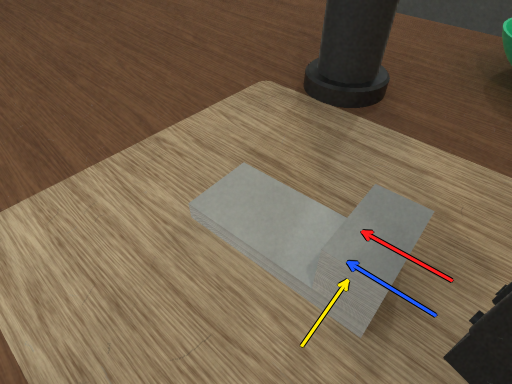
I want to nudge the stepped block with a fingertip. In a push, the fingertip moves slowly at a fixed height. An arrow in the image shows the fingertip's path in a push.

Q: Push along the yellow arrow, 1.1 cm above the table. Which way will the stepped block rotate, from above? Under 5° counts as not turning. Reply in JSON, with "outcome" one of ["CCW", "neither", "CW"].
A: {"outcome": "CCW"}
